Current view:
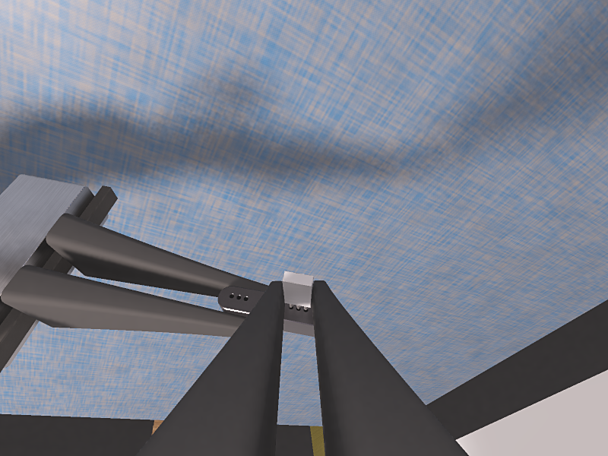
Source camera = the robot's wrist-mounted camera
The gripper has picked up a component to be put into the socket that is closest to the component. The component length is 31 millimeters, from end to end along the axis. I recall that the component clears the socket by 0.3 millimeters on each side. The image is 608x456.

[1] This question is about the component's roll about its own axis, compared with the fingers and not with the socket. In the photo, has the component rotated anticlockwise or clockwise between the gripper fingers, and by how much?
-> It has rotated 12° clockwise between the fingers.
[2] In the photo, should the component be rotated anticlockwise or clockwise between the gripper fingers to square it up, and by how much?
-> It should be rotated 12° anticlockwise between the fingers.
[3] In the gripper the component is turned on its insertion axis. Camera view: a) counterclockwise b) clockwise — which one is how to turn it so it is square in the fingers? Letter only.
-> a
